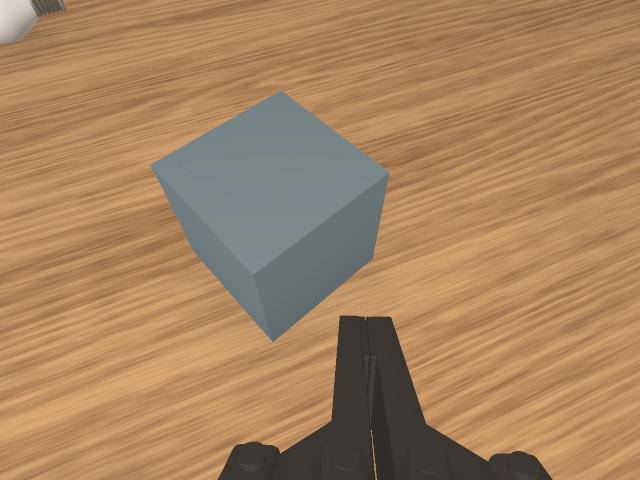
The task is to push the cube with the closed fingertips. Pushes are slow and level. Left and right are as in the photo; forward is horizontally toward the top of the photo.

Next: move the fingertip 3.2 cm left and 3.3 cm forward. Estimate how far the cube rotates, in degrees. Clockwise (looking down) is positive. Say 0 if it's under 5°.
18

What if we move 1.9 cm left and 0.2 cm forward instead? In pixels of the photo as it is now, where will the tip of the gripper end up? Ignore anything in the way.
(295, 343)

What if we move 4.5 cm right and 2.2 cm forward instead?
(508, 280)
